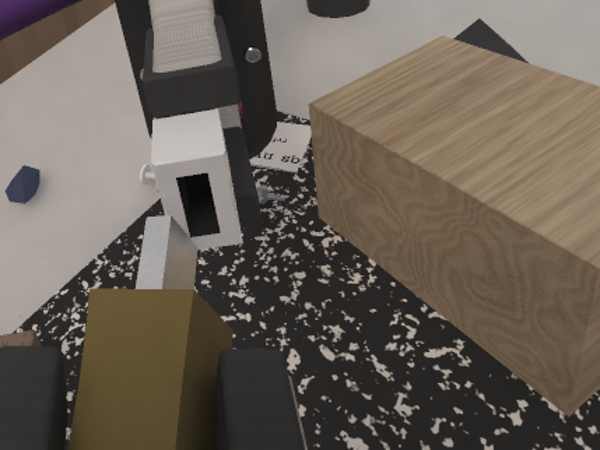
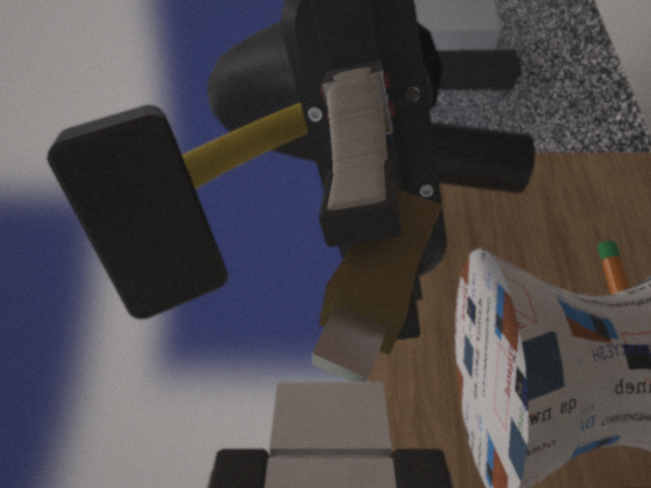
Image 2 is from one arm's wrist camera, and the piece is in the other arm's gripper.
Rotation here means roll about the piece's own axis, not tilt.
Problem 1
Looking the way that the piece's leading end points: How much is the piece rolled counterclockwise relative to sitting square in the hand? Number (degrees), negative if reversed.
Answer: +25
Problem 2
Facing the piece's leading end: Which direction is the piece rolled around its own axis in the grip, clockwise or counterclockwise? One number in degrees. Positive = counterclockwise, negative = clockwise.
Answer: -25
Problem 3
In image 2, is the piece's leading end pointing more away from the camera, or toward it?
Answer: toward
